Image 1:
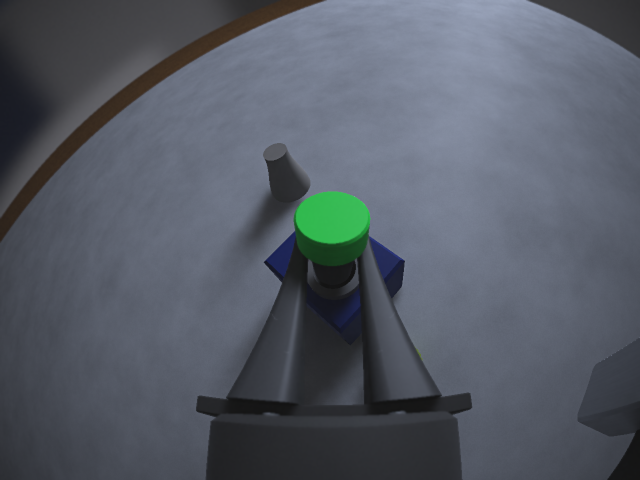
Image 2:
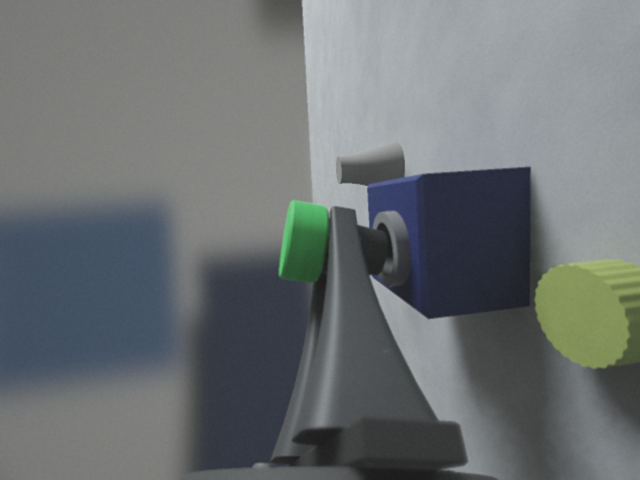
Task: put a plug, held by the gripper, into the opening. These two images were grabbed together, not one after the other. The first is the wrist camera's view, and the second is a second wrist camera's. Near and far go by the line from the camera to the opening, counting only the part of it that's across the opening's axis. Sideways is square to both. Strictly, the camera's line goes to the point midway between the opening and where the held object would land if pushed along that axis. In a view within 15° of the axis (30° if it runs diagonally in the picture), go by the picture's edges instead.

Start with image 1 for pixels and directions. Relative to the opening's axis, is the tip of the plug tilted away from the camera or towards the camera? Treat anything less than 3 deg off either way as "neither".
towards

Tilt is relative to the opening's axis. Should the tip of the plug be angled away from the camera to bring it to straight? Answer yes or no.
yes

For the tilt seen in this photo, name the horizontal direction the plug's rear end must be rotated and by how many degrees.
Left, 12.5°

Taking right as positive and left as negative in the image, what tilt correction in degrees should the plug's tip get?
12.5°

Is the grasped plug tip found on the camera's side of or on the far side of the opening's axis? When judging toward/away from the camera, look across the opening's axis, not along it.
camera's side

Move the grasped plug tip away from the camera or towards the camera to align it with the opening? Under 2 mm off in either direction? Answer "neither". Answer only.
neither

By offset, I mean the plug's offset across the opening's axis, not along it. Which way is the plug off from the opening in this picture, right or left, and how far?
Left, 0.8 mm
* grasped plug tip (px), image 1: (332, 269)
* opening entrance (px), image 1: (334, 268)
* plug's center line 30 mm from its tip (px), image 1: (332, 229)
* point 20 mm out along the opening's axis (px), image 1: (326, 250)
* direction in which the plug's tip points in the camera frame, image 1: [0.04, 0.63, 0.77]
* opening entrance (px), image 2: (383, 249)
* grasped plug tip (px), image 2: (378, 253)
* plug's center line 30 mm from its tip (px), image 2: (306, 242)
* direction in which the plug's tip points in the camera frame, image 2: [0.98, 0.15, 0.16]
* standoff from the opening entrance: 2.3 mm
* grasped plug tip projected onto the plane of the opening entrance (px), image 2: (384, 252)
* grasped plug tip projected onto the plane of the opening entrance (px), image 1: (333, 271)
